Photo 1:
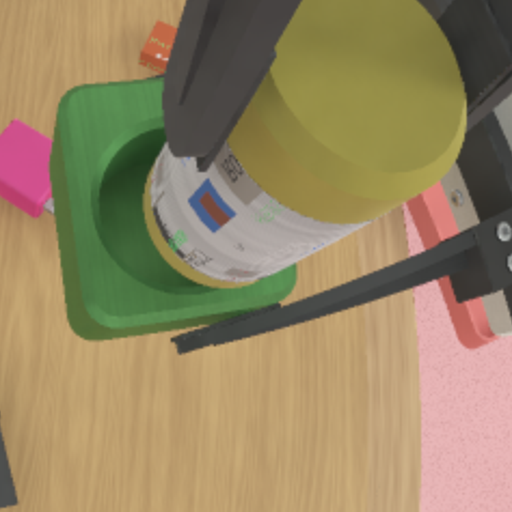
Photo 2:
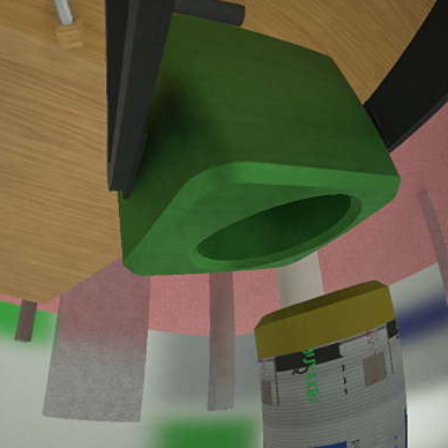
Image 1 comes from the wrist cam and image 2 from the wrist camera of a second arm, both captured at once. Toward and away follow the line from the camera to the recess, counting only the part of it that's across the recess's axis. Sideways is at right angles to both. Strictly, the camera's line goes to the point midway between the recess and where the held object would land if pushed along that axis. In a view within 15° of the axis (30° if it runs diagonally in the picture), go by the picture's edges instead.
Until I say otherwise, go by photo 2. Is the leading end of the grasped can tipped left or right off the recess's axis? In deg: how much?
0°
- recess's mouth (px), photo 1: [183, 201]
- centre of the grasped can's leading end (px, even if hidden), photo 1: [219, 209]
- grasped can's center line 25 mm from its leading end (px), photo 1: [274, 158]
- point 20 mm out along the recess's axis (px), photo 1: [214, 165]
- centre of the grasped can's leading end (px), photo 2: [320, 301]
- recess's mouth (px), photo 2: [278, 240]
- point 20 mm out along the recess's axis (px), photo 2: [298, 339]
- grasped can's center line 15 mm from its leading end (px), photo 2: [331, 376]
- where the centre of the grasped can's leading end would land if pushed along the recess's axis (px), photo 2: [304, 235]
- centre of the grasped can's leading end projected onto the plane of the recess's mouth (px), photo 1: [197, 230]
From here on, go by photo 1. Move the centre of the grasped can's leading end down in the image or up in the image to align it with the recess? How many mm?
up, 6 mm
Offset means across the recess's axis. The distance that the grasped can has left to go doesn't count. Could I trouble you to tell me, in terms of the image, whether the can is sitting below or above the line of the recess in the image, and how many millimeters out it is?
Below, 6 mm
